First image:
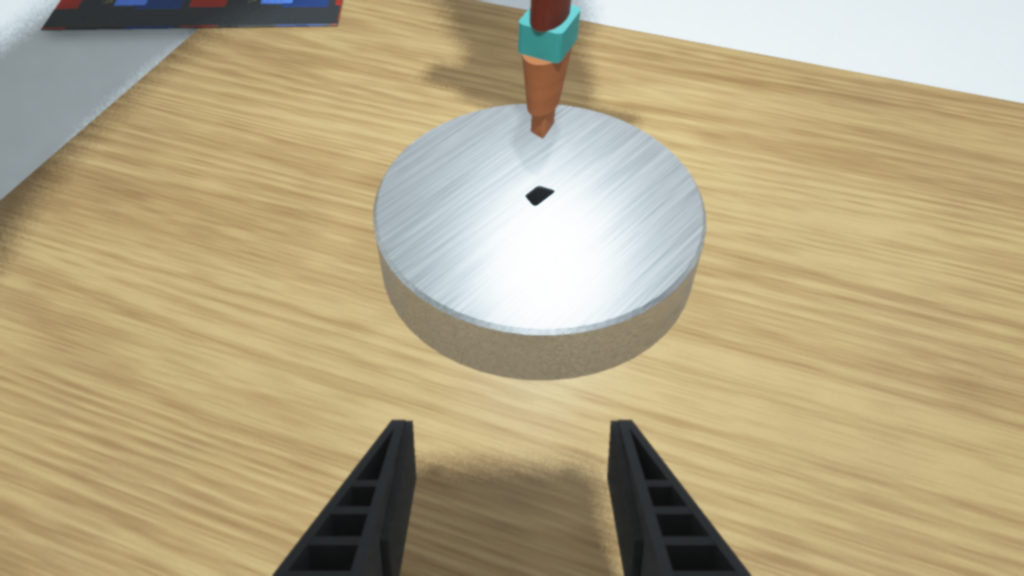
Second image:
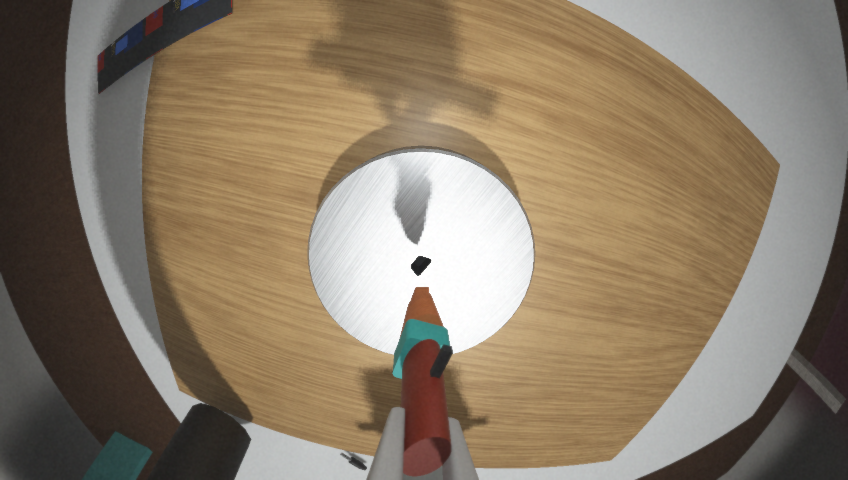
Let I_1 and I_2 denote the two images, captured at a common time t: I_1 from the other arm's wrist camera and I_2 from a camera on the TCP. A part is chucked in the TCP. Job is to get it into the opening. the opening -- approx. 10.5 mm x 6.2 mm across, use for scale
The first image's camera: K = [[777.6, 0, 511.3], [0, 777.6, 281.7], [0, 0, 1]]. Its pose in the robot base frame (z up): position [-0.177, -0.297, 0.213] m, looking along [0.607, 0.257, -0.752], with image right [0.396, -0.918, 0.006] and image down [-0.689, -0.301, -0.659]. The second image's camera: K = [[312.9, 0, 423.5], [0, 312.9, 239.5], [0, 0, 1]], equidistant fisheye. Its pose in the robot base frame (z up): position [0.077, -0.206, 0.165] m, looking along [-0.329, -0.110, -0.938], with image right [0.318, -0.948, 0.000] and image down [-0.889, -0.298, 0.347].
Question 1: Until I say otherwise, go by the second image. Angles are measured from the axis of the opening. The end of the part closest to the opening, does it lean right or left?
It leans left.

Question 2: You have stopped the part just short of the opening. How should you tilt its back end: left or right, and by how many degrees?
Left, 1.5°

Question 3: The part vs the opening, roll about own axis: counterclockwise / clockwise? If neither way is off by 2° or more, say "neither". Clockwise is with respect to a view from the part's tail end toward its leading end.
counterclockwise

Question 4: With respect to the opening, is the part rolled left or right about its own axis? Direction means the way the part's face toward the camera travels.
left

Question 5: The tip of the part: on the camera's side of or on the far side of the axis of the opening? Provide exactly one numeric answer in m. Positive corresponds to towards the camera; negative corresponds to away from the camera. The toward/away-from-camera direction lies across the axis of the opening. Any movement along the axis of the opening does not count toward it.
0.000

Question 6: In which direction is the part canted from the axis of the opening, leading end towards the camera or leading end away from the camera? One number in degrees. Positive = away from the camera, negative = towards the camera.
0.2

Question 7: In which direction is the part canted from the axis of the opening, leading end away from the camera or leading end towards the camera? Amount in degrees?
away, 0.2°

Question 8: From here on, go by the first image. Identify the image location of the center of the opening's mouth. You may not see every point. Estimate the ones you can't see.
(538, 194)

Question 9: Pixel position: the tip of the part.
(541, 128)

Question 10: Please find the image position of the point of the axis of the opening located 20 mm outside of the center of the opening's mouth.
(540, 150)

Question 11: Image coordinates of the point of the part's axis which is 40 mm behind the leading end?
(550, 16)

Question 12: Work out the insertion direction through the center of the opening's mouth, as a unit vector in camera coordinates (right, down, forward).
[-0.01, 0.66, 0.75]

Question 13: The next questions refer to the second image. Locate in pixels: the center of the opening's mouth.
(419, 264)

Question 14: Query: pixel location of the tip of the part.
(419, 294)

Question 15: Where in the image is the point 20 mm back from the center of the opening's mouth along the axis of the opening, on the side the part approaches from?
(419, 284)

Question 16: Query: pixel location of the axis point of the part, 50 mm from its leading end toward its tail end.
(421, 386)

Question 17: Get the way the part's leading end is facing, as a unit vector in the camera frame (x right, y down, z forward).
[-0.03, -0.34, 0.94]

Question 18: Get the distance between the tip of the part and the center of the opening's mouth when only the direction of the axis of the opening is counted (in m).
0.029 m

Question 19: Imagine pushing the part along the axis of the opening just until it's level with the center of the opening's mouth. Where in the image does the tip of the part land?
(420, 264)

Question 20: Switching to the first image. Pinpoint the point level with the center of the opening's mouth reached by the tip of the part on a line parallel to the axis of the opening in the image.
(538, 194)

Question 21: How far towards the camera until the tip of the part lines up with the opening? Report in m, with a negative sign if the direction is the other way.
0.000
